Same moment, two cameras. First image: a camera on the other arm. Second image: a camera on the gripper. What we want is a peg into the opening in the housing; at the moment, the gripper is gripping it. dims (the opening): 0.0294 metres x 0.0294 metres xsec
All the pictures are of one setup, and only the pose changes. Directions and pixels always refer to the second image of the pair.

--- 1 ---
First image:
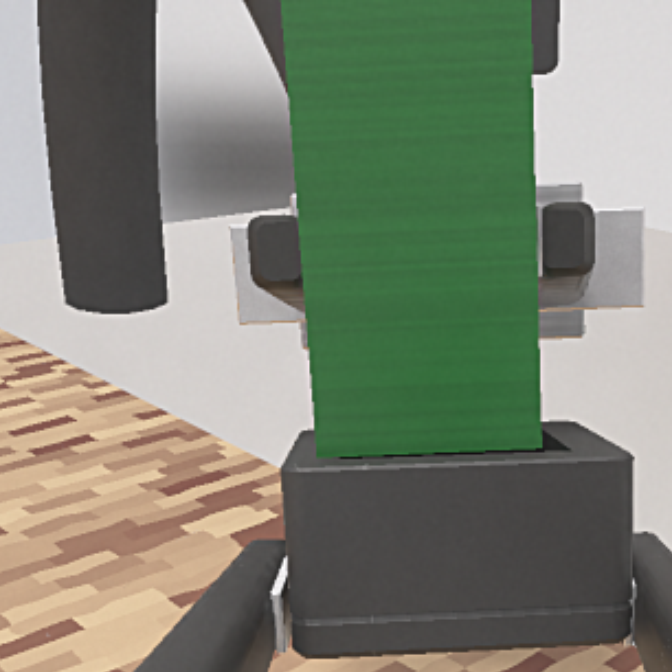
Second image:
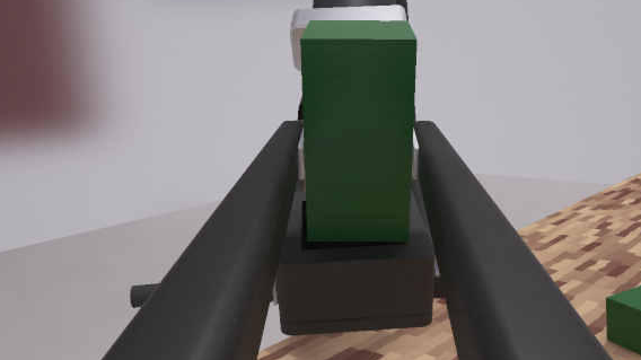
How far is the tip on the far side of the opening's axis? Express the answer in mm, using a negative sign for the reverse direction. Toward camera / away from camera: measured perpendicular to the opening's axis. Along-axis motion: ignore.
1.2
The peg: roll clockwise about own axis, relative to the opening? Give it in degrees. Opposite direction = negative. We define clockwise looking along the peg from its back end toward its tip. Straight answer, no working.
4.7
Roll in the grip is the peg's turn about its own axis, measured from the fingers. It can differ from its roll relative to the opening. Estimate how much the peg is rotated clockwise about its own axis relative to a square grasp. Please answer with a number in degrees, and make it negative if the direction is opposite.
0.0
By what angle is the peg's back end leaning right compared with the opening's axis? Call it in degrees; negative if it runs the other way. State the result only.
1.0
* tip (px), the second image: (358, 217)
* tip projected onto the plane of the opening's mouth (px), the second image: (358, 218)
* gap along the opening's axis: 0.5 mm

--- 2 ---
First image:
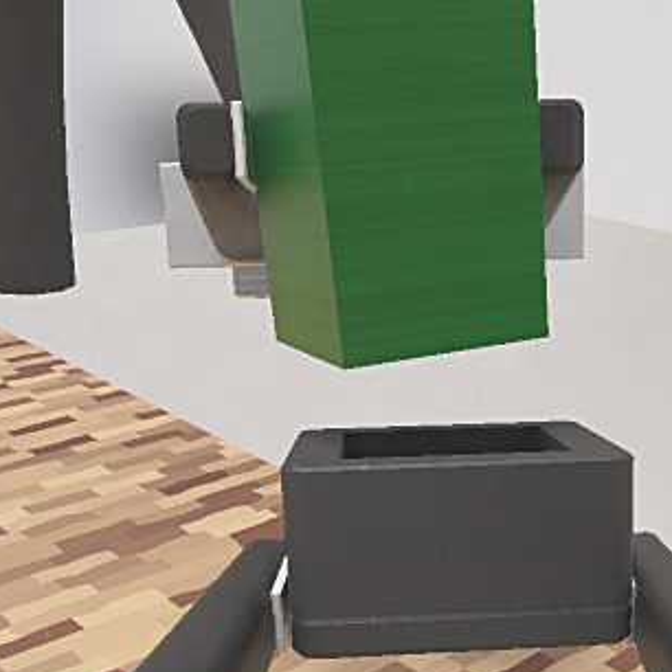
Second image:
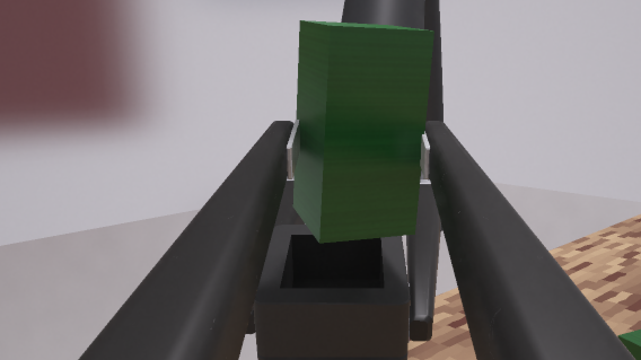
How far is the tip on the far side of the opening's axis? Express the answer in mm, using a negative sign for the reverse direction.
-0.6
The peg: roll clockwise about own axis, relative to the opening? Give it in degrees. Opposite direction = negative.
-20.5
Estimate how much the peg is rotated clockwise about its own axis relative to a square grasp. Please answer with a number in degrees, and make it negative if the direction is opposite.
-20.7
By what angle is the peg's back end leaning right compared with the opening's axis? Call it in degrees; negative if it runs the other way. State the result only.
3.7
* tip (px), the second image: (351, 220)
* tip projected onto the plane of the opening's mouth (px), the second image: (351, 260)
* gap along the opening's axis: 13.9 mm
